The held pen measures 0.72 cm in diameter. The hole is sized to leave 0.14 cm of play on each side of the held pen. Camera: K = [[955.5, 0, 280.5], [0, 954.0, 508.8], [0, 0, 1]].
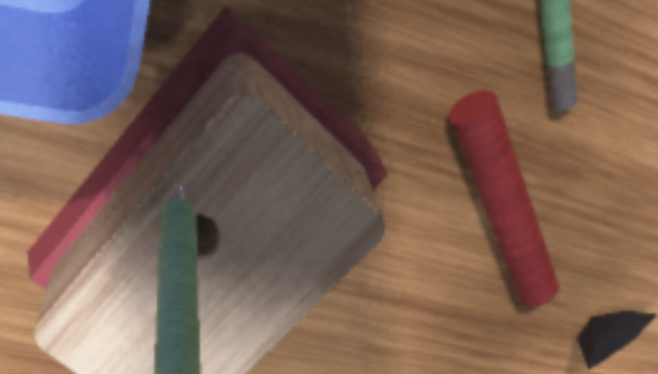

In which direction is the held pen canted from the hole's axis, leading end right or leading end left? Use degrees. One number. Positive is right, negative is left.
-1
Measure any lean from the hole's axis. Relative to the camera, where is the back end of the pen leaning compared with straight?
Away from the camera
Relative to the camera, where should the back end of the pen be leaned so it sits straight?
Toward the camera
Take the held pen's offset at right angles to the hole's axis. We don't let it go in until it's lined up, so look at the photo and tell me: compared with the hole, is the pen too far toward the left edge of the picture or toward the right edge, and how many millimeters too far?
Toward the left edge, 4 mm
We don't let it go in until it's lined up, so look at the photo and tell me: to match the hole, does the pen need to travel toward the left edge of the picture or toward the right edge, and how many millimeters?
Toward the right edge, 4 mm
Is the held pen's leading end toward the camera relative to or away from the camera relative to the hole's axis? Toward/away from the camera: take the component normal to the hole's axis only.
Toward
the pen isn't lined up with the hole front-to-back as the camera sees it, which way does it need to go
back, away from the camera
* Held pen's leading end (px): [178, 185]
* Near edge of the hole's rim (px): [197, 215]
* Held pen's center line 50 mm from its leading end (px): [177, 298]
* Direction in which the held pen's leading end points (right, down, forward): [-0.08, -0.65, 0.76]
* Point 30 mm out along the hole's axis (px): [196, 297]
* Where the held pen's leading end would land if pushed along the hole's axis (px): [178, 183]
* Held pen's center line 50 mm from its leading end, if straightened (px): [173, 288]
